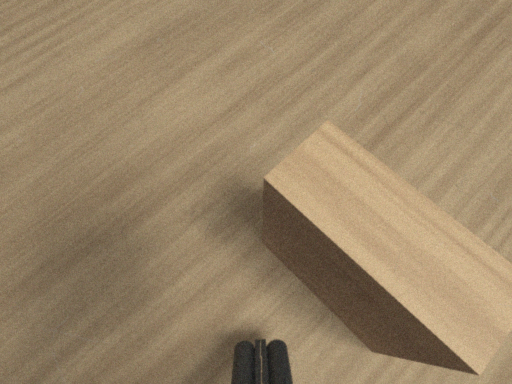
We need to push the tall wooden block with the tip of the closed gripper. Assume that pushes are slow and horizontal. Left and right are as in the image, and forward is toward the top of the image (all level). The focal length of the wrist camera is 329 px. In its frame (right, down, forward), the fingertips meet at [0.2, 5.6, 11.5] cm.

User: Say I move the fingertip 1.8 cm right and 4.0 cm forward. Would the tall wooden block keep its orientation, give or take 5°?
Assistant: No.

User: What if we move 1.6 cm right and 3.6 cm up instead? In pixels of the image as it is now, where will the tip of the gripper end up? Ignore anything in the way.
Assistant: [326, 361]

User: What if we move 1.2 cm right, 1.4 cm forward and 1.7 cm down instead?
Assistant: [289, 311]
